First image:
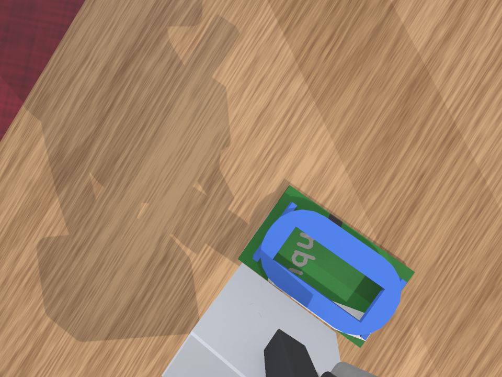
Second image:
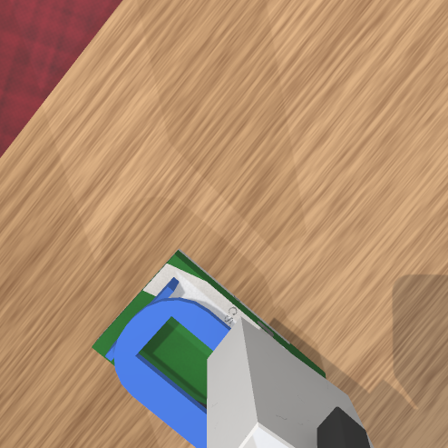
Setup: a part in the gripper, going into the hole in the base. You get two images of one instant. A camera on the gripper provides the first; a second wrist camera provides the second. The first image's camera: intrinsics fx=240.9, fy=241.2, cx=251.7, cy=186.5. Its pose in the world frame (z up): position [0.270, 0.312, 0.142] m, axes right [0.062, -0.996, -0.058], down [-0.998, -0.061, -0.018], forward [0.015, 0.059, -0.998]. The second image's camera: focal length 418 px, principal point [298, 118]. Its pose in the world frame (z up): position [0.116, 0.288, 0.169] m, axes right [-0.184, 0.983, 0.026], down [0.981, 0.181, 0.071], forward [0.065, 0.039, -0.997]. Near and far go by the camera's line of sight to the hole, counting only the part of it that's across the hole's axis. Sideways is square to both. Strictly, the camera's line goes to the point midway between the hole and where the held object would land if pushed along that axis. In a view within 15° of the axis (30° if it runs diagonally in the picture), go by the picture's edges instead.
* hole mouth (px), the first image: [328, 274]
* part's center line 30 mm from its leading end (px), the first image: [265, 358]
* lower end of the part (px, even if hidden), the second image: [280, 377]
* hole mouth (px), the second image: [207, 380]
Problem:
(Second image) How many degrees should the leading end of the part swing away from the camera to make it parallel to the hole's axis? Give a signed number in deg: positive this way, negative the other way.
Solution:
-5
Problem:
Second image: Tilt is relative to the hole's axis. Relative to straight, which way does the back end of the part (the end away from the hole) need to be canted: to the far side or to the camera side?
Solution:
Far side
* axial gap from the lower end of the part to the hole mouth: 12 mm
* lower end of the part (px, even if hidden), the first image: [277, 309]
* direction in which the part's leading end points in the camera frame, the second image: [-0.21, -0.01, 0.98]
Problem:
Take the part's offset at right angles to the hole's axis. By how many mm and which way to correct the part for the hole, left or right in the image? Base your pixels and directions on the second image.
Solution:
26 mm left
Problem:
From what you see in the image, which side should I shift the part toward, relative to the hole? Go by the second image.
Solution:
The left
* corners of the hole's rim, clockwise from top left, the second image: [171, 316], [278, 405], [242, 444], [135, 356]
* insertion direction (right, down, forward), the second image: [-0.03, -0.07, 1.00]
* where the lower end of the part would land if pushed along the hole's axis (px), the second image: [280, 355]
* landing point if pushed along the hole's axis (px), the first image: [275, 298]
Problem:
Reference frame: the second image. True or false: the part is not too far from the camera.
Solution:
True
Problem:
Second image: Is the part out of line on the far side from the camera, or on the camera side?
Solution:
On the camera side, 14 mm.
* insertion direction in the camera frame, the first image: [0.06, 0.02, 1.00]
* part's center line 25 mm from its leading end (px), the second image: [294, 429]
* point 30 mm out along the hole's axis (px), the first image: [348, 300]
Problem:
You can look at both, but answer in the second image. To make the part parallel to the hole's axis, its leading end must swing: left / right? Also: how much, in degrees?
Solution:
right, 10 degrees
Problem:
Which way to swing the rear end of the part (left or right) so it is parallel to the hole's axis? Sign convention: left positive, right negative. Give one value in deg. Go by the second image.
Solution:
10
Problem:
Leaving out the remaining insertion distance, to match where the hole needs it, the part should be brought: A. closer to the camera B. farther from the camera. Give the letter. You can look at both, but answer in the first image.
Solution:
A
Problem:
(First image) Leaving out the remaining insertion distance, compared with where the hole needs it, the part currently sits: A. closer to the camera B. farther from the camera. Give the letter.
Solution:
B
